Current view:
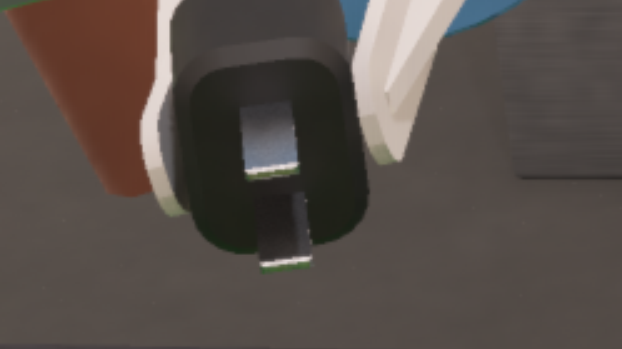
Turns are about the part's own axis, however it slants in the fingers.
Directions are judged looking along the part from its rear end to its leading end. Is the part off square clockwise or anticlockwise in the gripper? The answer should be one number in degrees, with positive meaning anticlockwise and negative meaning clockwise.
11.2

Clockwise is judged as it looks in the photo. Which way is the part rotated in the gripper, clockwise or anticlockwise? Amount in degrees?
11.2° clockwise

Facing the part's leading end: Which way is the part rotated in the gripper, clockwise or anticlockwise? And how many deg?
11.2° clockwise
